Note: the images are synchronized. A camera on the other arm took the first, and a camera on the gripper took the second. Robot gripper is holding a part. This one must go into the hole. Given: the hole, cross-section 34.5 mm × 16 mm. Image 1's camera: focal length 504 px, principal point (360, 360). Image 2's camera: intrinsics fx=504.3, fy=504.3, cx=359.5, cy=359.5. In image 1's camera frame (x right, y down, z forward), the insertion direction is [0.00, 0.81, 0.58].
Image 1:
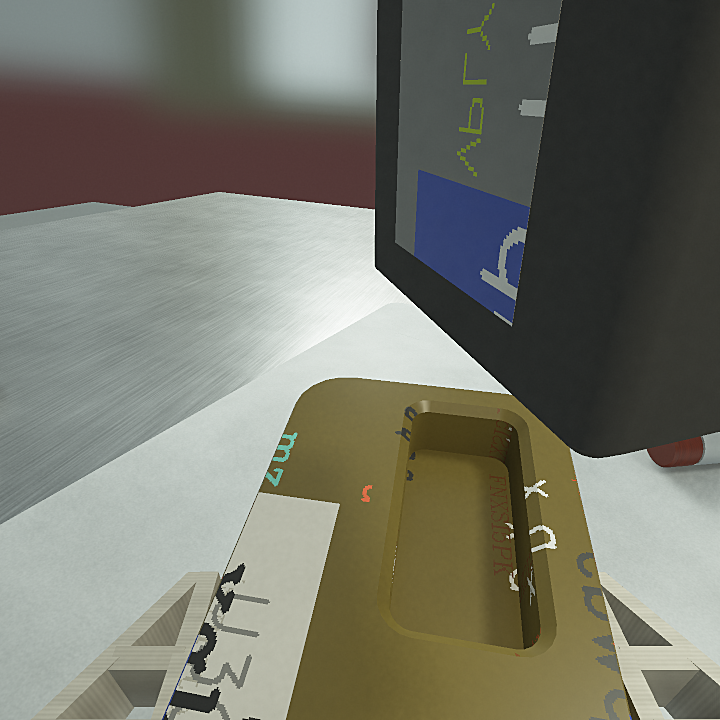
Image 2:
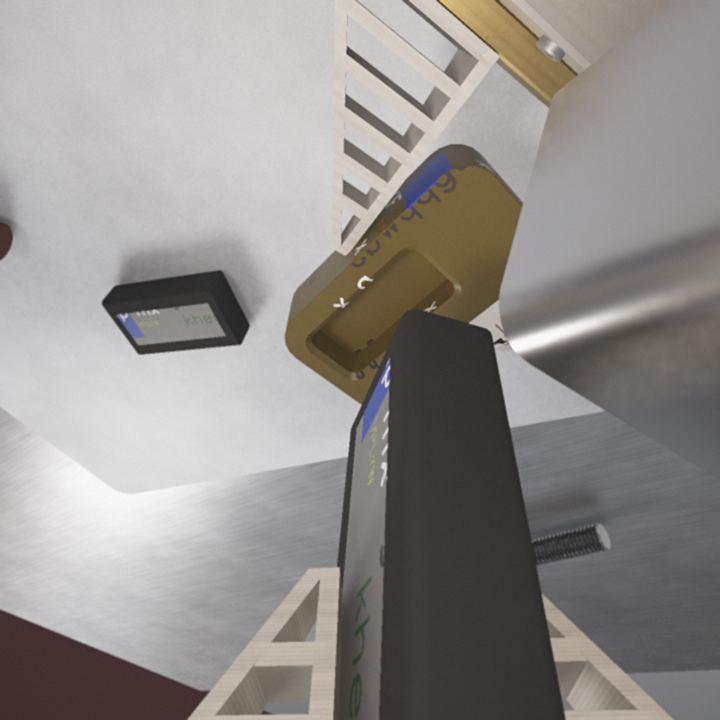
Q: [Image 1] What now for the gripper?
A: Tilt the part's back end 3° right and 7° toward the camera, pivoting on its tip. Turn it 27° clockwise, as seen from its back end. Shift the part 1.9 mm left and 7.3 mm away from the camera. Then guide it straight in.
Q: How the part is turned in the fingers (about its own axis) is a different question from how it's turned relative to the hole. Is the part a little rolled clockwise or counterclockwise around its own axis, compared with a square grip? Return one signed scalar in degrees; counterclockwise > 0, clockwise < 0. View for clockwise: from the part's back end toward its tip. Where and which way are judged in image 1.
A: -18
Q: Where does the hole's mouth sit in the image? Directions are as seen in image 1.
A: (465, 497)
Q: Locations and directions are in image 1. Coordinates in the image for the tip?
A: (521, 325)
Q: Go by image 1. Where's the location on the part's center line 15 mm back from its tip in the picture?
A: (554, 120)
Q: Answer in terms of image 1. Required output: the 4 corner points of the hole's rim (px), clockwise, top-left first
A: (414, 403), (518, 415), (546, 647), (386, 620)
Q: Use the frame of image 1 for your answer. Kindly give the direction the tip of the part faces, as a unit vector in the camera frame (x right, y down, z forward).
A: [0.00, 0.88, 0.47]
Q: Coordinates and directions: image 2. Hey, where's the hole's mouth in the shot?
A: (380, 319)
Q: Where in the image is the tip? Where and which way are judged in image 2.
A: (413, 384)
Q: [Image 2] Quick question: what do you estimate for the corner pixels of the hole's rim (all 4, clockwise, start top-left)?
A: (306, 344), (412, 247), (460, 293), (354, 379)
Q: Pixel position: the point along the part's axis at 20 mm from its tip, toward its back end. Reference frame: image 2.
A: (415, 482)
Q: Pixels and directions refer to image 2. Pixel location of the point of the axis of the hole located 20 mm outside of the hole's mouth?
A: (384, 373)
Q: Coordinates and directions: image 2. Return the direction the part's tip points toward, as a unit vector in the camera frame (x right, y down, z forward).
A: [0.06, -0.69, 0.72]
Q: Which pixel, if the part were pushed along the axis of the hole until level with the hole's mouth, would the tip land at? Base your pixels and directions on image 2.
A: (402, 297)
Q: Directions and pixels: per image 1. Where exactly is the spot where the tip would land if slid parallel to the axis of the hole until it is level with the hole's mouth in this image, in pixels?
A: (471, 549)
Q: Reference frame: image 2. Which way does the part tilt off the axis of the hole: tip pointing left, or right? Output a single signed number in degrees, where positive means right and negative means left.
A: 5
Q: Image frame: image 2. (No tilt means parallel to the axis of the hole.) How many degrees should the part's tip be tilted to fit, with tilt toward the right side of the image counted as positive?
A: -5°
